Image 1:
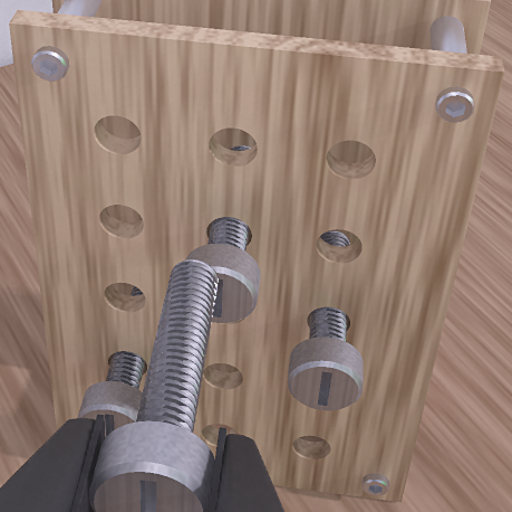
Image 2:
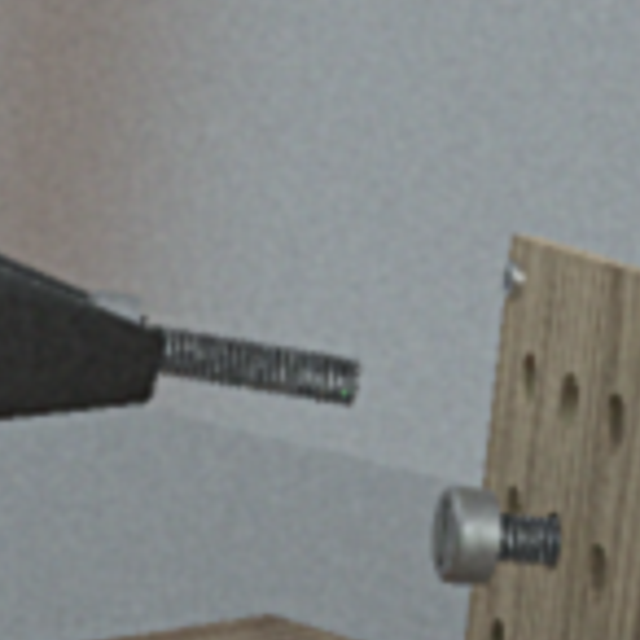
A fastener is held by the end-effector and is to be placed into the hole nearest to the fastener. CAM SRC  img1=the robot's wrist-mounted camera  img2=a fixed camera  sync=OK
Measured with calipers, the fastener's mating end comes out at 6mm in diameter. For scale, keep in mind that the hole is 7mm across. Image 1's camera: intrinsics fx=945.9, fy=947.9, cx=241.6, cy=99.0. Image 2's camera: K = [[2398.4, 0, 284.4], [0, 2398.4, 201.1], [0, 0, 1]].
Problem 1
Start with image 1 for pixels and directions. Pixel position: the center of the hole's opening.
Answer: (233, 147)
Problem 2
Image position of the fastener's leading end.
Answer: (194, 277)
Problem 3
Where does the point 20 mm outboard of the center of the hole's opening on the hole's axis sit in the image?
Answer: (212, 244)
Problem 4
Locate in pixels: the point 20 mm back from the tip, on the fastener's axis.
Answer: (168, 406)
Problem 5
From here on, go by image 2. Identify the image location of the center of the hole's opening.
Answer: (568, 401)
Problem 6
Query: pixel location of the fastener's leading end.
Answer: (353, 382)
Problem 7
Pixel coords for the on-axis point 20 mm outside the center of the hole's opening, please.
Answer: (404, 387)
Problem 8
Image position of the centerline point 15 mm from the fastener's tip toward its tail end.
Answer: (229, 361)
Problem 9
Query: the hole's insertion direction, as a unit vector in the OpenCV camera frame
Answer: [0.98, 0.10, 0.19]
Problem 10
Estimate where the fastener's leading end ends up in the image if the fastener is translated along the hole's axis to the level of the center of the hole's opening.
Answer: (564, 400)
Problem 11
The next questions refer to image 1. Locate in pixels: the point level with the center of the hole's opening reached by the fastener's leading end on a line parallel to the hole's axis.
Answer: (223, 147)
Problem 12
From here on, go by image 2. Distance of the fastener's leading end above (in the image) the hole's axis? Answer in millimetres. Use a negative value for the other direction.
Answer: 0.0
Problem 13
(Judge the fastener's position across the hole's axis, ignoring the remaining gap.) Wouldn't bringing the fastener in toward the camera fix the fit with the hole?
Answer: Yes
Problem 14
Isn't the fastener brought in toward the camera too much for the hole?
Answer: No
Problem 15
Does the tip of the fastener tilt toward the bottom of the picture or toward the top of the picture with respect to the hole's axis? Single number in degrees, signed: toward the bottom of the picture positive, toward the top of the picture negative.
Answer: +4
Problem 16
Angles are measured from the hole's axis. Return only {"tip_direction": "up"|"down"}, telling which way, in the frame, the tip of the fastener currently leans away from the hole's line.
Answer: {"tip_direction": "down"}
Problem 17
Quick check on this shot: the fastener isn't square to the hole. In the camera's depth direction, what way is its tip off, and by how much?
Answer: Away from the camera, 2°
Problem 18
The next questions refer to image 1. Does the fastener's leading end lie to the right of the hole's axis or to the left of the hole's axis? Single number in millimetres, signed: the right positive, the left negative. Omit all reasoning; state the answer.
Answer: -1.4
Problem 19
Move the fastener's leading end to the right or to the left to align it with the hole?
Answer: right
